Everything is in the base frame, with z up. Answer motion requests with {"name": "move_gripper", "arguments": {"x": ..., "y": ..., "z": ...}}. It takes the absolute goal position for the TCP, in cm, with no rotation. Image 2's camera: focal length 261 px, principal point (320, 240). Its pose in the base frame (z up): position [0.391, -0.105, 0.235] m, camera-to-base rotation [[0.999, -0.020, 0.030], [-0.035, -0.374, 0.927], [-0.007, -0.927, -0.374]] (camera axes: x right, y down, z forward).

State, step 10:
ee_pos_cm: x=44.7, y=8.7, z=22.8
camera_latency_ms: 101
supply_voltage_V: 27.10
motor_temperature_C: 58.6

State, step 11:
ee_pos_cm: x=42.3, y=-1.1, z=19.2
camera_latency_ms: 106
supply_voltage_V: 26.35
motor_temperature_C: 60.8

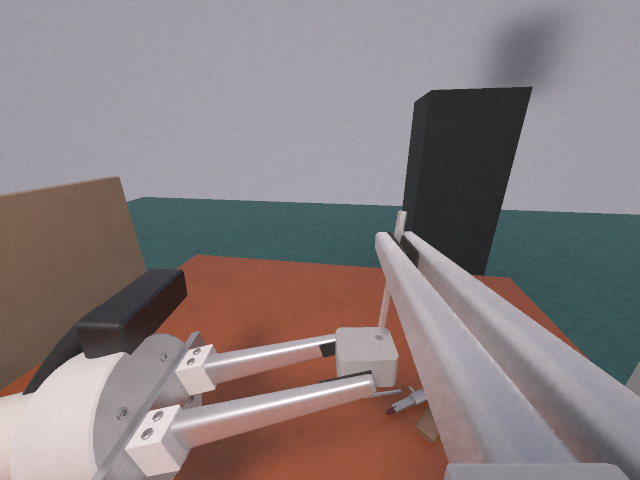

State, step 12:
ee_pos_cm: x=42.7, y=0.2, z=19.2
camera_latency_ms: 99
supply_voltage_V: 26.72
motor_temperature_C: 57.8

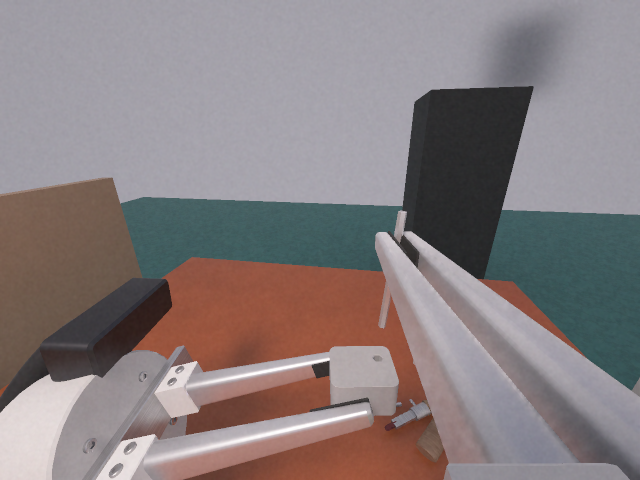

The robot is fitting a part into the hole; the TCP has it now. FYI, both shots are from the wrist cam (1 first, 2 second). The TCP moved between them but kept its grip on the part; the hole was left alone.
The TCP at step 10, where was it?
x=44.7, y=8.7, z=22.8
